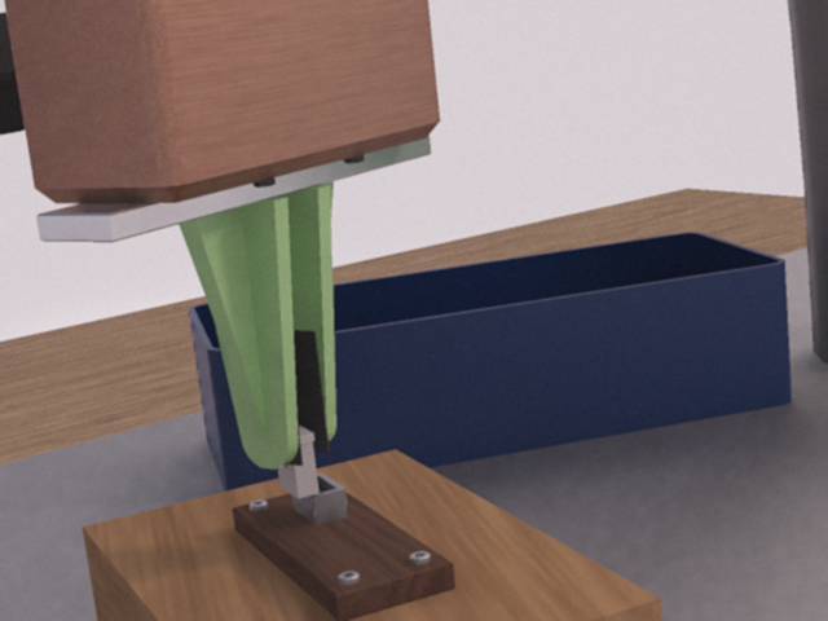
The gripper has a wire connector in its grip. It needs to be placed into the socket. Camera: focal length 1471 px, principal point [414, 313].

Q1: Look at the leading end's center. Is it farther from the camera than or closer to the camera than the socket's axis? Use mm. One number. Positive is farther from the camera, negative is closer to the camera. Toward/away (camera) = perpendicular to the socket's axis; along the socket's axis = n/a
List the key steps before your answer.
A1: Leading end at [299, 490], socket at [317, 484]
Gap along the axis ≈ 0.2 mm
Pushed straight in, it lands at [299, 491]
Its miss has a component of 4.1 px closer to the camera
Scale that way ≈ 1.29 px/mm
Offset = 4.1 / 1.29 = 3.2 mm
Final answer: -3.2
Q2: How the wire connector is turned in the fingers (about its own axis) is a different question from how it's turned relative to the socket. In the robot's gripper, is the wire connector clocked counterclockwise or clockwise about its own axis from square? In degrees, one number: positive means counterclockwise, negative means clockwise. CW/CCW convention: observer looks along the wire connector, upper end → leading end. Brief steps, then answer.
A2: Across its leading end, its midline runs from [289, 493] to [309, 488]
Square in the fingers, that would run from [292, 494] to [306, 487]
So it's rolled about 29° clockwise
Final answer: -29
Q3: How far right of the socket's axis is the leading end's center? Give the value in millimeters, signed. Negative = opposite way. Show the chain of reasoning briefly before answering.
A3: Leading end at [299, 490], socket at [317, 484]
Gap along the axis ≈ 0.2 mm
Pushed straight in, it lands at [299, 491]
Its miss has a component of 18.5 px left
Scale that way ≈ 4.0 px/mm
Offset = 18.5 / 4.0 = 4.6 mm
Final answer: -4.6
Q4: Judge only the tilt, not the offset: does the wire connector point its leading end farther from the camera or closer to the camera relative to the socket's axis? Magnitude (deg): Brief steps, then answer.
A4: Leading end at [299, 490]
10 mm back along its center line: [294, 452]
If it were straight, that would be at [294, 452]
The difference has a component of 0.0 px closer to the camera
At about 1.2 px/mm, that's 0.0 / 1.2 = 0.0 mm
Its upper end leans asin(0.0 / 10) = 0° that way
Final answer: 0 deg
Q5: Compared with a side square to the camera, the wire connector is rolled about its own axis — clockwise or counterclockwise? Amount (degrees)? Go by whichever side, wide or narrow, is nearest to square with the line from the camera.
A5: Counterclockwise, 21 deg
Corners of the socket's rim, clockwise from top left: [297, 481], [319, 476], [337, 488], [315, 493]
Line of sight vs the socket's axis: 71 deg
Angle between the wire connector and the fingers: 0 deg
